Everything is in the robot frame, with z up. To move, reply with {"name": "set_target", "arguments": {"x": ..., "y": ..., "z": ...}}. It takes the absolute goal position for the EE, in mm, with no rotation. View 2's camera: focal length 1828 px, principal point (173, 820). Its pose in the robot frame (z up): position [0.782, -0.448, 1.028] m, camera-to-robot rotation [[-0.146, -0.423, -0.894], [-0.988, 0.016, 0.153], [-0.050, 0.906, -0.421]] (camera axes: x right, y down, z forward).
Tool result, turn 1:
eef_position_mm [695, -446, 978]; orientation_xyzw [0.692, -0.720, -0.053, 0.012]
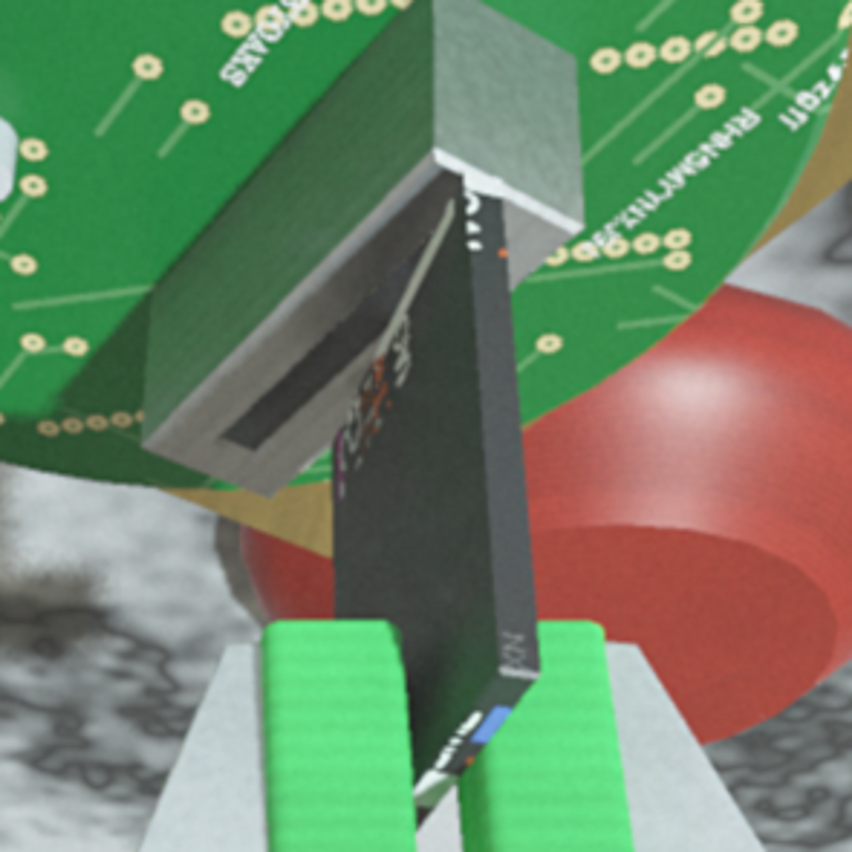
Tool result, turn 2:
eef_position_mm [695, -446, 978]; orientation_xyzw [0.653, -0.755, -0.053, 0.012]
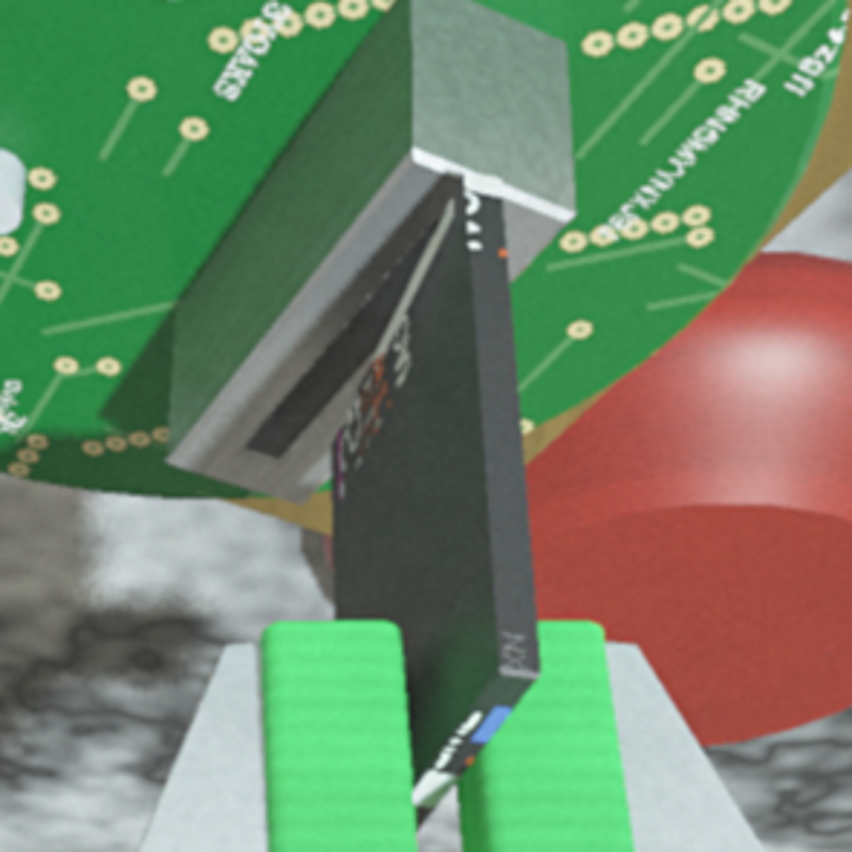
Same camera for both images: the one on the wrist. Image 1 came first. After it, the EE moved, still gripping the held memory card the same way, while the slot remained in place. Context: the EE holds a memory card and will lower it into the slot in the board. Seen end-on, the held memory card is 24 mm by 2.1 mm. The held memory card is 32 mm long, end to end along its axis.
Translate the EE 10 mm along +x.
{"name": "set_target", "arguments": {"x": 705, "y": -446, "z": 978}}
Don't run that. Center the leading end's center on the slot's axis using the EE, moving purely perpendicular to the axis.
{"name": "set_target", "arguments": {"x": 690, "y": -442, "z": 978}}
